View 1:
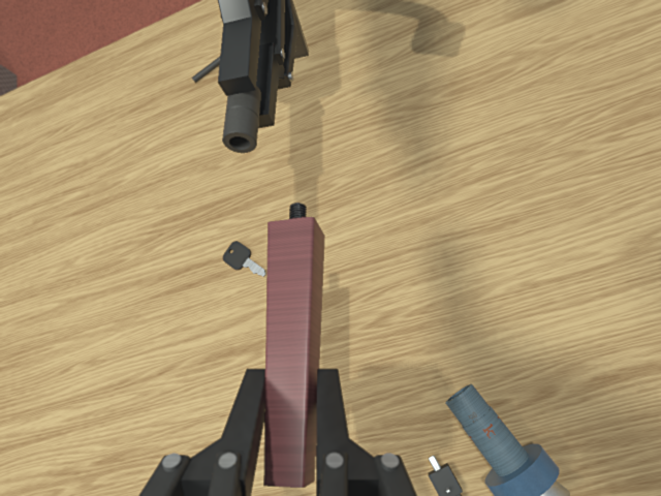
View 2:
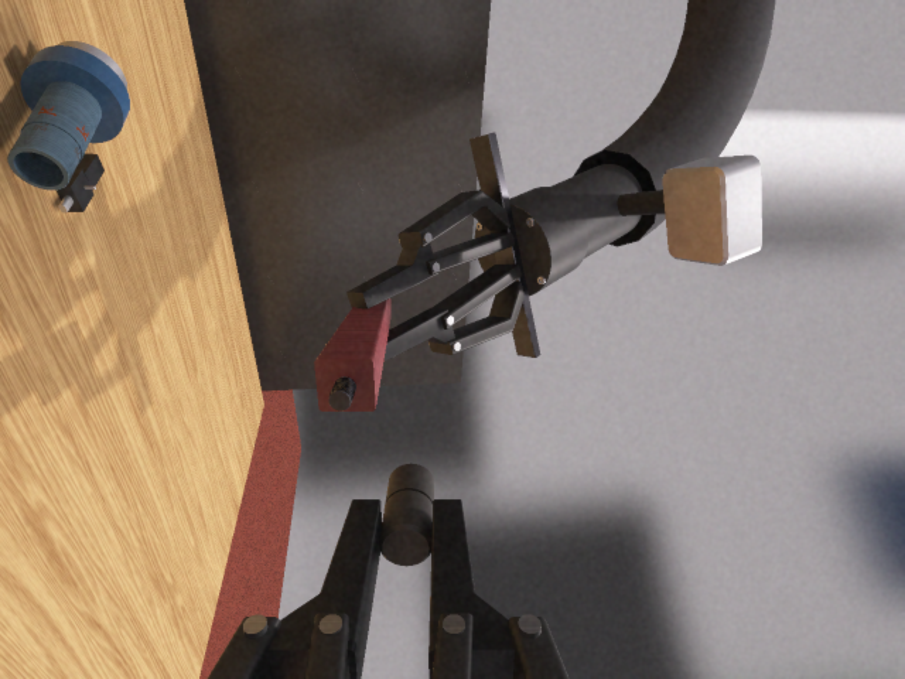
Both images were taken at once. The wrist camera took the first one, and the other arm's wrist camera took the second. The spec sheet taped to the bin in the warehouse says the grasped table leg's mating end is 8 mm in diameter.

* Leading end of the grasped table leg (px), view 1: (298, 206)
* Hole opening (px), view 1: (239, 143)
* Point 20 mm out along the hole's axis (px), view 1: (235, 183)
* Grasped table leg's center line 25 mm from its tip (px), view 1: (296, 257)
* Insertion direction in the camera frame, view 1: [0.00, -0.93, 0.38]
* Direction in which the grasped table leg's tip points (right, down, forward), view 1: [0.00, -0.93, 0.38]
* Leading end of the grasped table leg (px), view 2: (339, 401)
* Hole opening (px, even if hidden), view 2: (411, 482)
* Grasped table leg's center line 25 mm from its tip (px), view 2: (351, 370)
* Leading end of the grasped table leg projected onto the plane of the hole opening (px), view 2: (327, 431)
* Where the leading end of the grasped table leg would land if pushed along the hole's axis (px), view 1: (299, 170)
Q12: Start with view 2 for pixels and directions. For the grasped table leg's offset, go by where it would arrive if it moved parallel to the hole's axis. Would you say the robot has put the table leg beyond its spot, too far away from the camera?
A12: No
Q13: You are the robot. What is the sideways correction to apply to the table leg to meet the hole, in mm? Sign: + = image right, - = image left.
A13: +29 mm
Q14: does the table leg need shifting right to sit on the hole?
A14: yes
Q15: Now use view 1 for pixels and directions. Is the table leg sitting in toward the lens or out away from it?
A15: out
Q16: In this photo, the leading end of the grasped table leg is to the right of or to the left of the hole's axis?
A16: Right
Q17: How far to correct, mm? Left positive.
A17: 27 mm
